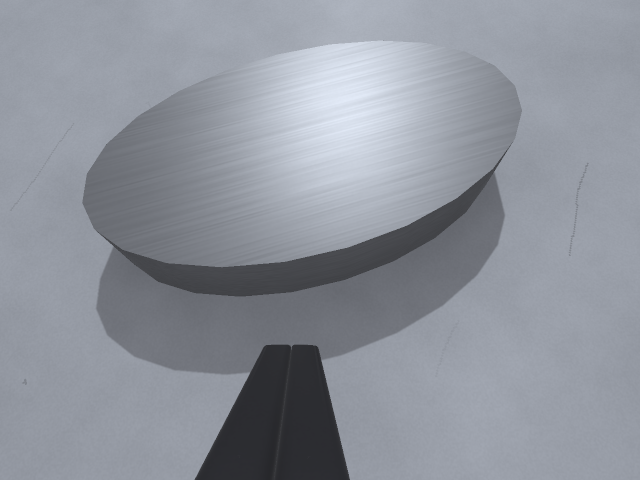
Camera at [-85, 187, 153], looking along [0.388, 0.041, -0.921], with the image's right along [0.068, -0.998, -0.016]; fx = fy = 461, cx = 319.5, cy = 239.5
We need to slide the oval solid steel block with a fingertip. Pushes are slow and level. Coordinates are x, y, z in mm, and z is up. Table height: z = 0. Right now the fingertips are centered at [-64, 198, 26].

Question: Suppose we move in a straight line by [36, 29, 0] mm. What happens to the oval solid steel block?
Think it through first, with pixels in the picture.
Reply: The push goes from [291, 349] to [209, 223].
In the picture, it goes mostly up.
The center of mass is at [311, 166]. Projected to the push's height, it's at [310, 149].
The push's line passes left of the center of mass.
Pushing up, left of the center of mass, turns it clockwise.
Answer: It slides, and turns clockwise by about 15° (seen from above).
